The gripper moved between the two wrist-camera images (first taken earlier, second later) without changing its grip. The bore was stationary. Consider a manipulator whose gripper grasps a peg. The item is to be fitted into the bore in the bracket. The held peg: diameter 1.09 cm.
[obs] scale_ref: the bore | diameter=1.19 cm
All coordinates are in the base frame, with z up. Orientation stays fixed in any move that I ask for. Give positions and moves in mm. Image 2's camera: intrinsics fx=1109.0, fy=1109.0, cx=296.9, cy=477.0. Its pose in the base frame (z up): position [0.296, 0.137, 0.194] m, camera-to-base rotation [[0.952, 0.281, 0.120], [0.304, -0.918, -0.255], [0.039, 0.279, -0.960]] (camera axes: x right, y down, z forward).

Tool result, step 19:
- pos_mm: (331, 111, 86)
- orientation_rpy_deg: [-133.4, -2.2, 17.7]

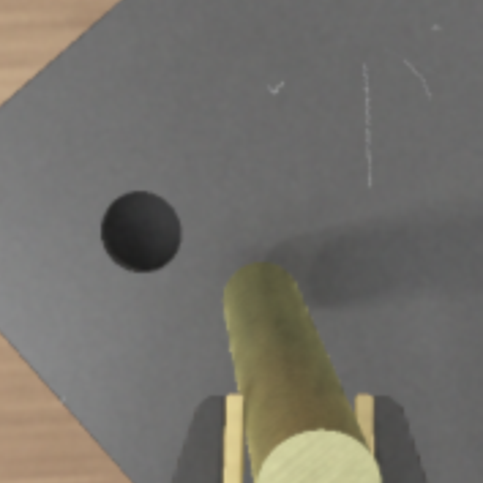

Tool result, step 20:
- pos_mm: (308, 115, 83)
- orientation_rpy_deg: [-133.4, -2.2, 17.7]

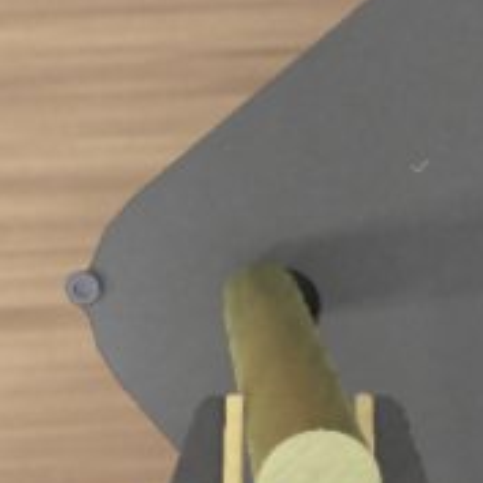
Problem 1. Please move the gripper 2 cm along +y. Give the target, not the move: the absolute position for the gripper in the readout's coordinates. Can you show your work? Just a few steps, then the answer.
Now at (308, 115, 83)
Move by (0, 20, 0)
x: 308 + 0 = 308
y: 115 + 20 = 135
z: 83 + 0 = 83
Answer: (308, 135, 83)

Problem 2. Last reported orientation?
[-133.4, -2.2, 17.7]
